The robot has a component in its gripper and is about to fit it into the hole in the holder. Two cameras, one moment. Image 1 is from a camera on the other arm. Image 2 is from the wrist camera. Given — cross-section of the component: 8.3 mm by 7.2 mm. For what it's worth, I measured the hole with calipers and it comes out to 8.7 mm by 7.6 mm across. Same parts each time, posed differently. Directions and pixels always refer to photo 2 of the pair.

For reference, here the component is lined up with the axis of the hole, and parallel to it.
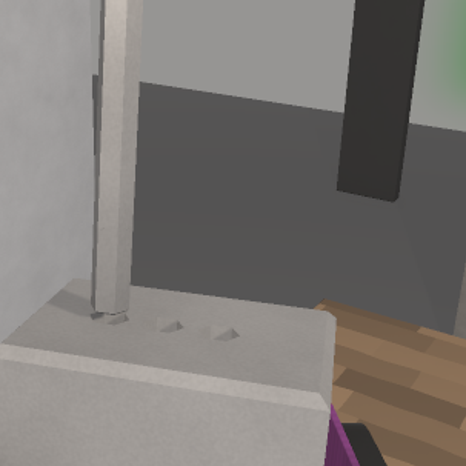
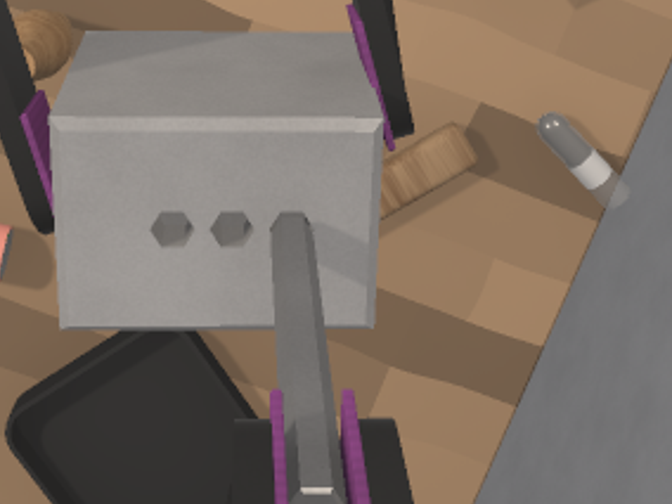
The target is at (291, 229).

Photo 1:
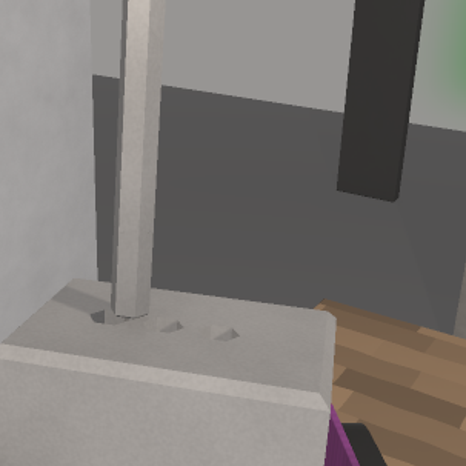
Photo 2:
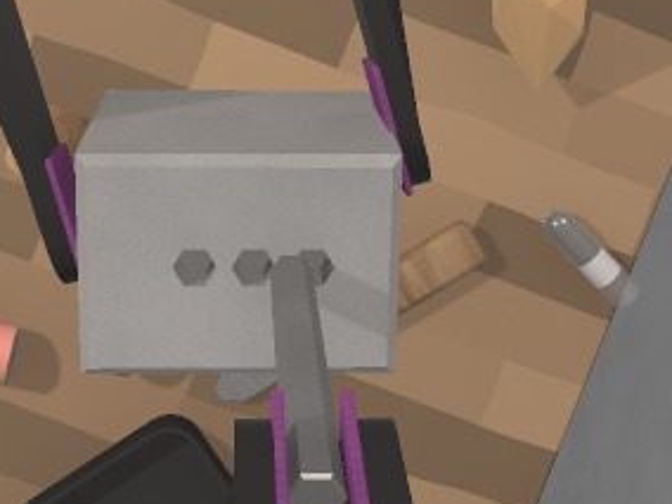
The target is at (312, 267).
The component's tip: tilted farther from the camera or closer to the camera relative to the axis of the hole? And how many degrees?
0 deg

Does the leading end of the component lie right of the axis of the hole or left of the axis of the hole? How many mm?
4.2 mm left

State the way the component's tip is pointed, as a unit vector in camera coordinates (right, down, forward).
[-0.04, -0.23, 0.97]

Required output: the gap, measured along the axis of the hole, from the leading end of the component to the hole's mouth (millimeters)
1.5

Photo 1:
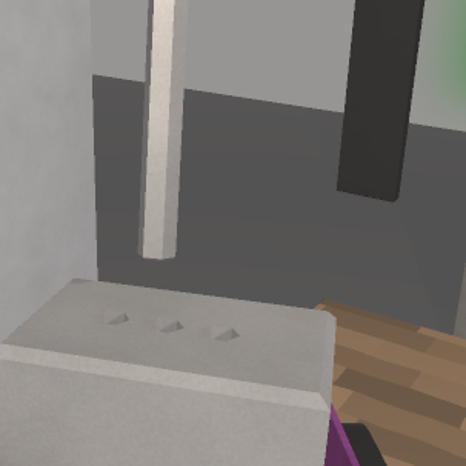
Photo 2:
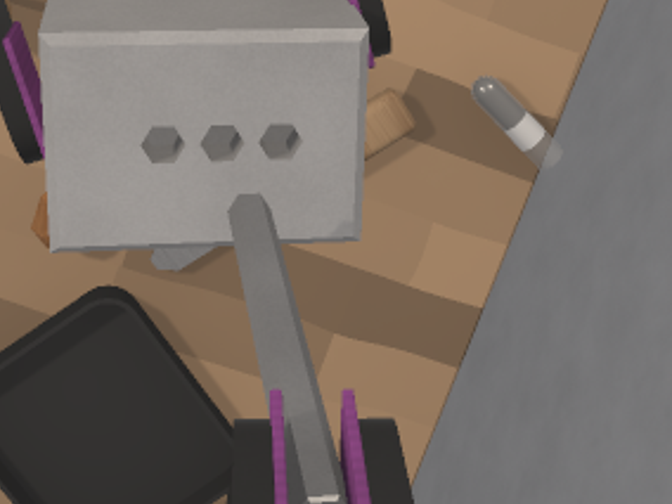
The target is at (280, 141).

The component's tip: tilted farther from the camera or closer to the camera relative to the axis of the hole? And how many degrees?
6 deg closer

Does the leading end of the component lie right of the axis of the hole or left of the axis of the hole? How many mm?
9.3 mm left

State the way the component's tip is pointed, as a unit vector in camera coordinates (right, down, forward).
[-0.15, -0.42, 0.90]

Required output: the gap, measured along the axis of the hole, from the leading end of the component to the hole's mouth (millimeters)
11.3
